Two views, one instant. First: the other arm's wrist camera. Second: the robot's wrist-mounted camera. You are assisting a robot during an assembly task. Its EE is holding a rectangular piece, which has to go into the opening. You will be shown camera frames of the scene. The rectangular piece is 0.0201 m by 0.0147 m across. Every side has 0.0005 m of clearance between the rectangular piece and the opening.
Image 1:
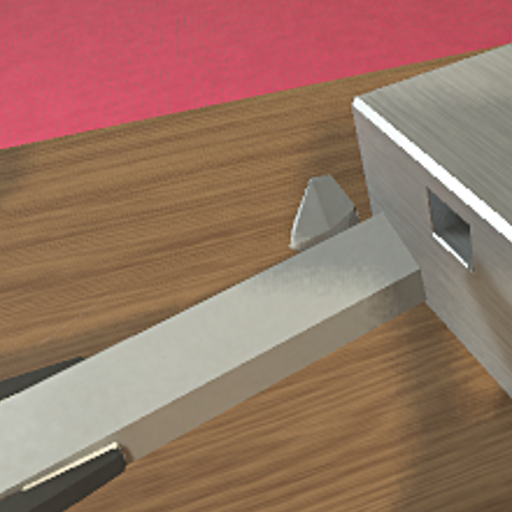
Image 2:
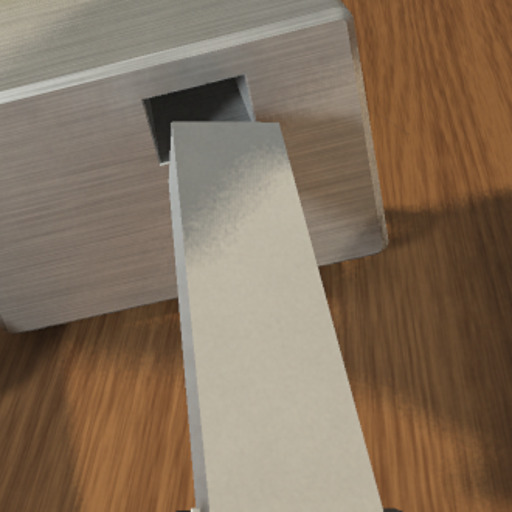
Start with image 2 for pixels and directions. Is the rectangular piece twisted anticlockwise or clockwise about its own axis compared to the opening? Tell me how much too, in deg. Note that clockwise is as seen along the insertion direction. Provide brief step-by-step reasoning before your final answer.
Across its tip, its midline runs from (170, 152) to (274, 153)
Matched to the opening, that would run from (171, 162) to (274, 142)
So it's rolled about 15° clockwise
=> clockwise, 15°
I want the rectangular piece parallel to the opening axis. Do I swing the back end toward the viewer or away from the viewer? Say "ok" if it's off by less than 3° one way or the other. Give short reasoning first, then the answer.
Tip at (222, 152)
50 mm back along its center line: (258, 365)
If it were straight, that would be at (275, 328)
The difference has a component of 34.2 px away from the viewer
At about 5.38 px/mm, that's 34.2 / 5.38 = 6.4 mm
Its back end leans asin(6.4 / 50) = 7° that way, so its tip points toward the viewer
=> toward
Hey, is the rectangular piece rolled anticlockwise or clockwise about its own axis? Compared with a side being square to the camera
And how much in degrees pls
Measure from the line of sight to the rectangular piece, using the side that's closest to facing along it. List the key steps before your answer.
Across its tip, its midline runs from (170, 152) to (274, 153)
Square to the camera, that would run from (170, 160) to (274, 144)
So it's rolled about 12° clockwise
=> clockwise, 12°
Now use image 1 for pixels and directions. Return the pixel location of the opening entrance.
(450, 229)
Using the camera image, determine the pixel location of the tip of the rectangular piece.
(404, 255)
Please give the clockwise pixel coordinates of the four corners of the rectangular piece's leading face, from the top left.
(382, 212), (420, 268), (427, 299), (391, 244)
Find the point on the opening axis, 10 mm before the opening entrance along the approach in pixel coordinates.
(417, 245)
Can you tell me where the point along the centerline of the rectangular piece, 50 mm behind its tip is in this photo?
(213, 356)
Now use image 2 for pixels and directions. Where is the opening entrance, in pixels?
(201, 120)
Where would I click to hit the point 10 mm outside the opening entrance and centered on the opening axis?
(208, 144)
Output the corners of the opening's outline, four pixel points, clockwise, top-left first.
(143, 100), (244, 75), (258, 140), (161, 164)
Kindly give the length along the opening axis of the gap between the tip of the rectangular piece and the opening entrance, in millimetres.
14.7 mm
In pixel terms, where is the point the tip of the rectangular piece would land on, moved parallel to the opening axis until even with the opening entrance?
(211, 117)
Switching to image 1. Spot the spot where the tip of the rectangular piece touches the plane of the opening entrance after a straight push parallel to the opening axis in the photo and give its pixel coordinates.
(454, 233)
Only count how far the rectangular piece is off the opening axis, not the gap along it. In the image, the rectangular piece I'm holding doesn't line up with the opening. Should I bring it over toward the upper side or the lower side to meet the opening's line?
upper
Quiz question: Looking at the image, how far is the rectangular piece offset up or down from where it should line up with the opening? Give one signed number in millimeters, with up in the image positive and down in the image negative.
-1.2 mm
